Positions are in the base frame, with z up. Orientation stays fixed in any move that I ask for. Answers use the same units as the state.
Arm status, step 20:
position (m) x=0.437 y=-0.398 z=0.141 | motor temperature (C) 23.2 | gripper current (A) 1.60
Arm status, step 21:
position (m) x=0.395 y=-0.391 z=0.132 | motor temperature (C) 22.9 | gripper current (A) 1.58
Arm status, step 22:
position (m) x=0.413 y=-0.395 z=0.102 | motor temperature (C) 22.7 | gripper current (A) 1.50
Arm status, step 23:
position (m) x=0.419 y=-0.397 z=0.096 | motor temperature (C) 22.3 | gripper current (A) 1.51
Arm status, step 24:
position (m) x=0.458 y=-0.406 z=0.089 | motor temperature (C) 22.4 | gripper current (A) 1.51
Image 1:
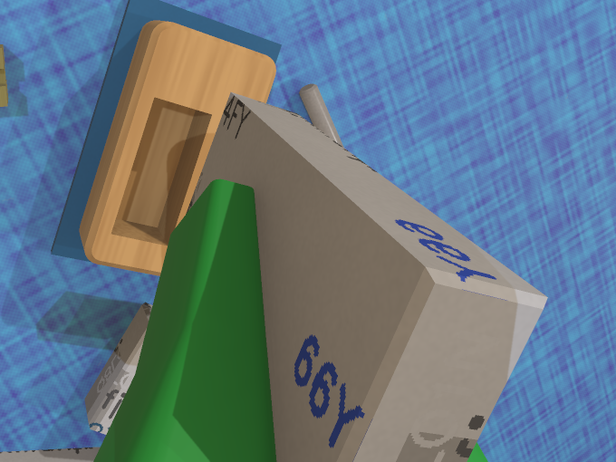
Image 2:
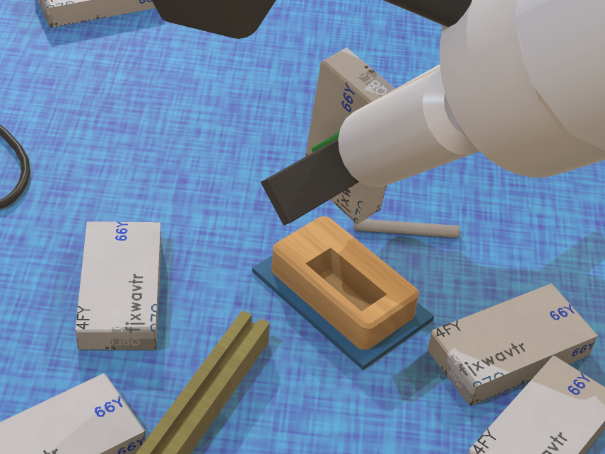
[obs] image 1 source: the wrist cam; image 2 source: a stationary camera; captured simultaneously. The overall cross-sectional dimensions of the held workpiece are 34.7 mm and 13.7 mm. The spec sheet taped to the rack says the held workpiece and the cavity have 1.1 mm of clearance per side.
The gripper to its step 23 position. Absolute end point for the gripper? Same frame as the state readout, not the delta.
x=0.419 y=-0.397 z=0.096
